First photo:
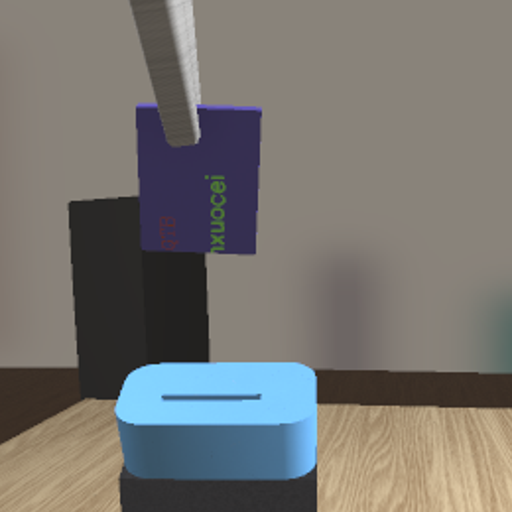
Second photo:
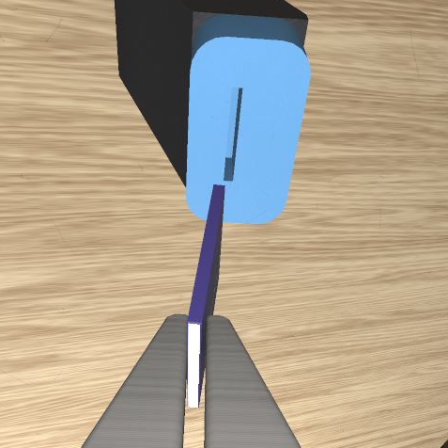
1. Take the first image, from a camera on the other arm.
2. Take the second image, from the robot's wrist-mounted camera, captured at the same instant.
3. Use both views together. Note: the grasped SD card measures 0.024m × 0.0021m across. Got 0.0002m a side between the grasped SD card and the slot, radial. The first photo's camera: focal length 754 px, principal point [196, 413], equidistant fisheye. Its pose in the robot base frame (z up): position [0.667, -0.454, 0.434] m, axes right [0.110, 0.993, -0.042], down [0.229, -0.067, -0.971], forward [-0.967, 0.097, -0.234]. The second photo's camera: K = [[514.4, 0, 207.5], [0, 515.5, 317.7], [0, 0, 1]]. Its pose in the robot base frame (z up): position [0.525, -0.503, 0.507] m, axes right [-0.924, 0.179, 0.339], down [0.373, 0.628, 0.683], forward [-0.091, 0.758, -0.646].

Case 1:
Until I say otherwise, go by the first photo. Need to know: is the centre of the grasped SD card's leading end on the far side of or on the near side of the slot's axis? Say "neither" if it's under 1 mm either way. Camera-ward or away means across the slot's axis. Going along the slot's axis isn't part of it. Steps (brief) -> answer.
The first photo: leading end at [198, 250], slot at [210, 397]
The second photo: leading end at [216, 234], slot at [232, 137]
Let g be the gap along the axis, d the offset away from the first photo's camera, and s the offset to the right in the first photo
s ≈ 0.5 mm
In the first photo it looks 31.1 mm out along the axis: 0.84 g + 0.54 d = 31.1
In the second photo it looks -4.0 mm across the axis (right is positive): 1.0 d + 0.02 s = -4.0
Solving: g = 39.6 mm, d = -4.0 mm
Answer: near side

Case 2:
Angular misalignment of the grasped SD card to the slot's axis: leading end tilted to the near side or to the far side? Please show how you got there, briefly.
If it were straight, the grasped SD card would be seen about 68° from end-on
It's seen about 62° from end-on
Its back end leans 68 - 62 = 6° to the near side, so its leading end points to the far side
Answer: far side
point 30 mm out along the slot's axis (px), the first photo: [199, 284]
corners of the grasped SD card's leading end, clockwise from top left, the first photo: [143, 246], [255, 251], [255, 255], [141, 250]
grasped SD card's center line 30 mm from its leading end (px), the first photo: [198, 115]
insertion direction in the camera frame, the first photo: [0.09, 0.83, 0.56]
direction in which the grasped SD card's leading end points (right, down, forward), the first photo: [0.00, 0.76, 0.65]
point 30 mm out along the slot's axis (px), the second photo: [235, 204]
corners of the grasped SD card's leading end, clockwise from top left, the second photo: [213, 183], [225, 184], [218, 277], [209, 276]
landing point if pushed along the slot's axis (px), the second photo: [216, 140]
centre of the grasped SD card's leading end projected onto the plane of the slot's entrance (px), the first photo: [213, 406]

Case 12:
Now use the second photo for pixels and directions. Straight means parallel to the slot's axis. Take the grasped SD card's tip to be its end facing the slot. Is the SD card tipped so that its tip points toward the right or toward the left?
Its tip points toward the right.

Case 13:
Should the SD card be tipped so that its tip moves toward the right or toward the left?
Its tip should move toward the left.
